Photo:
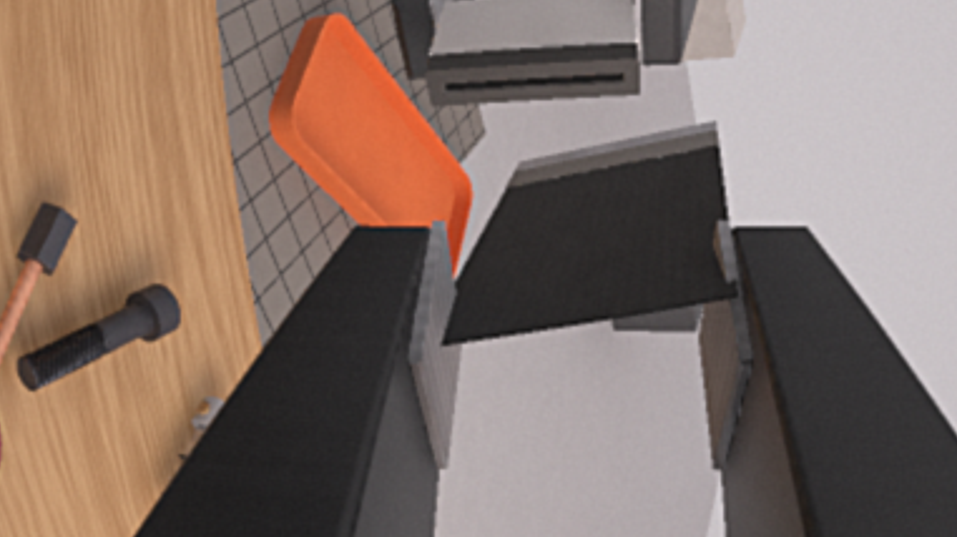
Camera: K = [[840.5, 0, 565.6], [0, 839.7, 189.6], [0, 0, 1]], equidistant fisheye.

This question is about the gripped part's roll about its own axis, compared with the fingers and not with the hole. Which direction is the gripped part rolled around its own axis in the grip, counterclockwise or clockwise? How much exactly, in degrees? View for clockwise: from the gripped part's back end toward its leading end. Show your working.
Across its leading end, its midline runs from [523, 163] to [712, 123]
Square in the fingers, that would run from [520, 140] to [714, 147]
So it's rolled about 15° counterclockwise
=> 15 degrees counterclockwise
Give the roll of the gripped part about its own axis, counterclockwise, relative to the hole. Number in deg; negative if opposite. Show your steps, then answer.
Across its leading end, its midline runs from [523, 163] to [712, 123]
Matched to the hole, that would run from [520, 143] to [714, 143]
So it's rolled about 12° counterclockwise
=> 12
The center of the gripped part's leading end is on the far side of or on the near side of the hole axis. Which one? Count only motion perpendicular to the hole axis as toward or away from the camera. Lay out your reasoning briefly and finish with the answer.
Leading end at [616, 143], hole at [532, 82]
Gap along the axis ≈ 20.6 mm
Pushed straight in, it lands at [612, 61]
Its miss has a component of 22.7 px to the near side
Scale that way ≈ 5.37 px/mm
Offset = 22.7 / 5.37 = 4.2 mm
=> Near side
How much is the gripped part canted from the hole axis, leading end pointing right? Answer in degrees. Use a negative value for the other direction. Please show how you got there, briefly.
Leading end at [616, 143]
30 mm back along its center line: [594, 234]
If it were straight, that would be at [625, 314]
The difference has a component of 34.5 px left
At about 9.54 px/mm, that's 34.5 / 9.54 = 3.6 mm
Its back end leans asin(3.6 / 30) = 7° that way, so its leading end points right
=> 7
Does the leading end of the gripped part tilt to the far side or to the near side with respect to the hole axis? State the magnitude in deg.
20 degrees to the far side
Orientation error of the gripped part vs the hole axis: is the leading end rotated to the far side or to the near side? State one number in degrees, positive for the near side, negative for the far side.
-20
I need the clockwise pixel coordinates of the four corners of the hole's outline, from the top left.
[443, 84], [622, 74], [622, 81], [445, 91]
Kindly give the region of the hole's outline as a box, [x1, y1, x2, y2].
[443, 74, 622, 91]
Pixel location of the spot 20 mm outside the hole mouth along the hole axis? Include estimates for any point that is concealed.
[526, 163]
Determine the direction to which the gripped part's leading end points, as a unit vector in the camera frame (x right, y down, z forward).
[0.13, -0.36, 0.92]
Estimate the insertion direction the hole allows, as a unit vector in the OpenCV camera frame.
[0.01, -0.66, 0.75]
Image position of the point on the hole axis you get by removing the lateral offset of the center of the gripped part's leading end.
[526, 166]
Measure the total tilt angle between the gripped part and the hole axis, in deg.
21
